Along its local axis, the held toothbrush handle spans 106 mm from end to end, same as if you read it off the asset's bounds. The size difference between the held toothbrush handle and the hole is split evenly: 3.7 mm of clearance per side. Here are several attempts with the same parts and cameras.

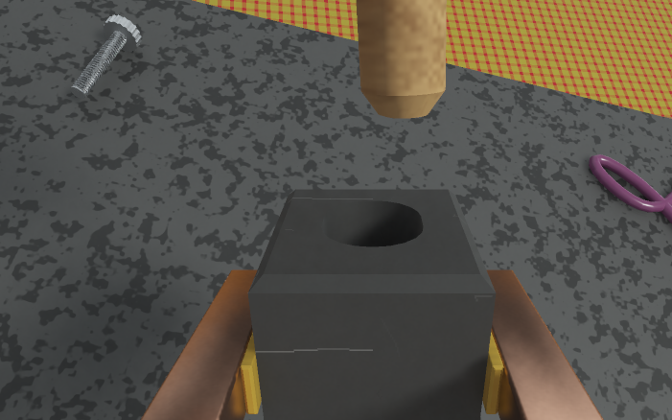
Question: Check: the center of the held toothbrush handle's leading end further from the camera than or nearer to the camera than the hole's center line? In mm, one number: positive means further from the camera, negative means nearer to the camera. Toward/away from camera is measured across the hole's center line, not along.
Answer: -2.0
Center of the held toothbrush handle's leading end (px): (402, 113)
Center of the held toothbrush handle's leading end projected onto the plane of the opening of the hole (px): (399, 225)

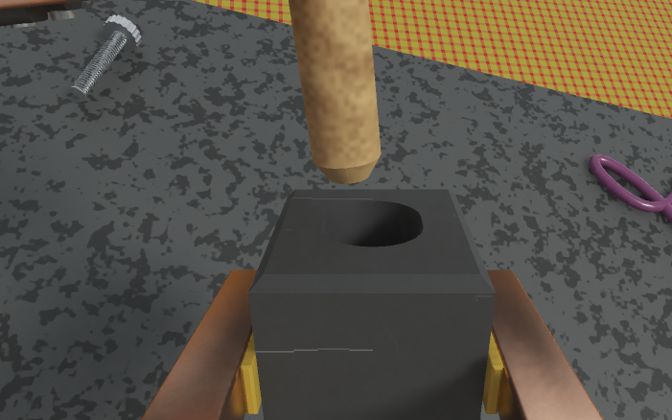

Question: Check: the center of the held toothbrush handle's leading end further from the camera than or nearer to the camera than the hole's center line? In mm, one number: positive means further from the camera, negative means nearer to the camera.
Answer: -2.0
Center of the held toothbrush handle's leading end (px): (349, 174)
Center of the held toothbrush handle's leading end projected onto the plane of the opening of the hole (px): (350, 225)

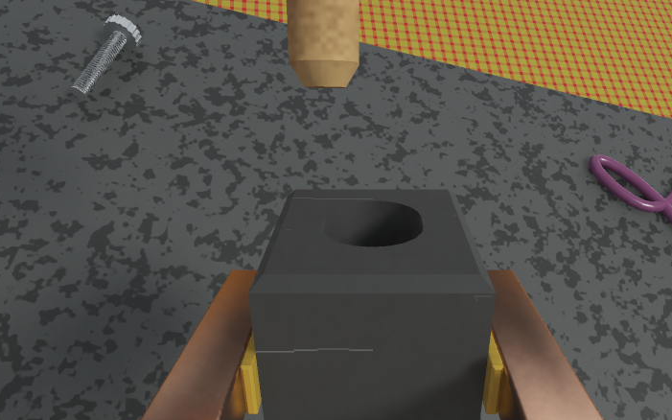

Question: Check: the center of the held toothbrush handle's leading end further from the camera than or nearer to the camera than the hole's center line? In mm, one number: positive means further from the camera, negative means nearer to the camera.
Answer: +4.0
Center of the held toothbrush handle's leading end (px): (325, 87)
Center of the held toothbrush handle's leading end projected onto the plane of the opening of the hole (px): (330, 214)

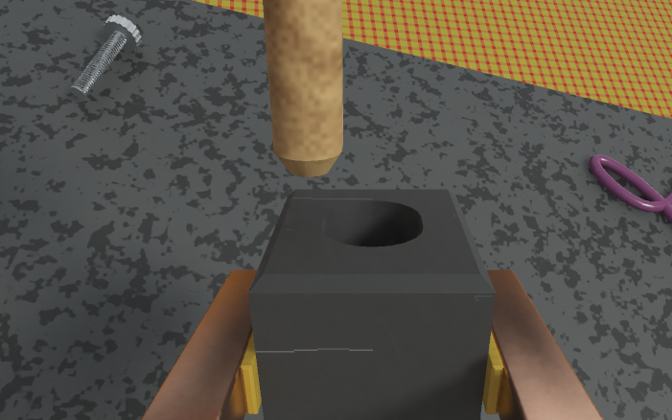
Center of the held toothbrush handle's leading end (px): (310, 167)
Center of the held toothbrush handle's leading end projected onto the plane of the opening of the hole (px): (313, 222)

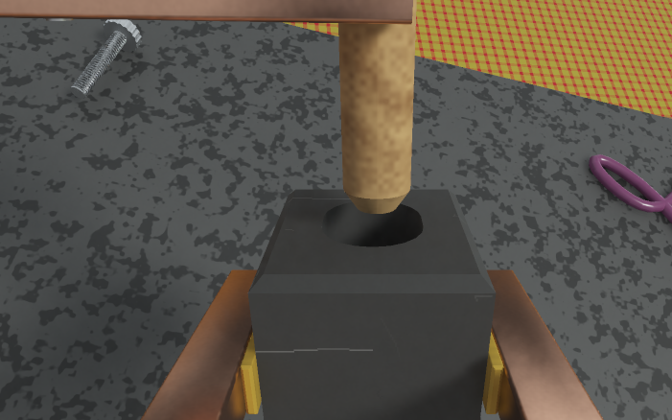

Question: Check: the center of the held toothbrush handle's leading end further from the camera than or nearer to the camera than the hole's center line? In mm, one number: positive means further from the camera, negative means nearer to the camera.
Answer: -2.9
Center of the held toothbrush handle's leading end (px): (376, 204)
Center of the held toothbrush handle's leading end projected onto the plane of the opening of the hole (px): (376, 227)

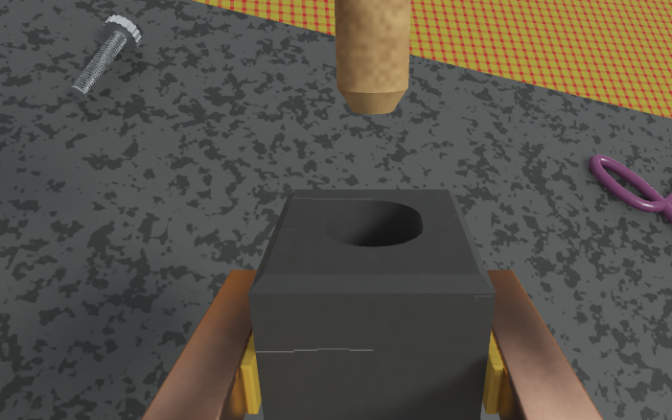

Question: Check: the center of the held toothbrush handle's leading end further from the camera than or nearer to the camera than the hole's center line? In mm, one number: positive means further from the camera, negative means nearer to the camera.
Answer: 0.0
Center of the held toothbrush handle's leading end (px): (372, 108)
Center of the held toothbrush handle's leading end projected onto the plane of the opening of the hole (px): (372, 221)

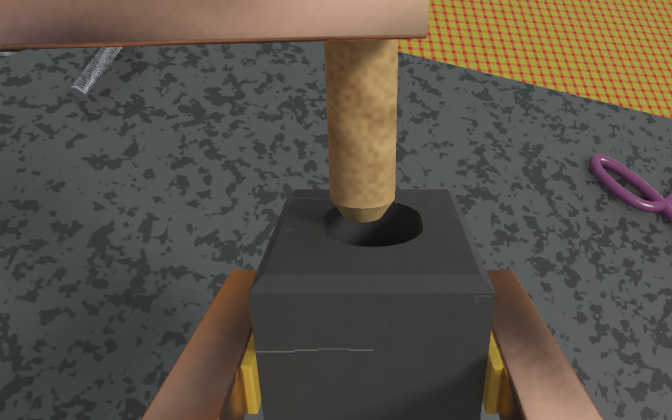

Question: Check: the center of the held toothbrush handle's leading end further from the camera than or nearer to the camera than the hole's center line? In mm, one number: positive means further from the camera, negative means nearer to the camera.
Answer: +0.1
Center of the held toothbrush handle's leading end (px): (363, 212)
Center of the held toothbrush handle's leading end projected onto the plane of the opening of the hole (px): (363, 221)

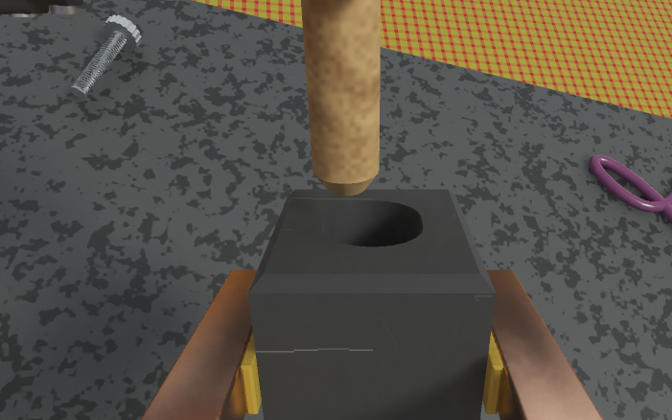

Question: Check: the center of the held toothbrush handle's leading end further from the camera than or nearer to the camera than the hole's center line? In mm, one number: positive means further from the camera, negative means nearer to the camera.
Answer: +0.3
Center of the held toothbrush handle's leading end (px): (346, 183)
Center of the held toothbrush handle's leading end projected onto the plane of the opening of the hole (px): (347, 221)
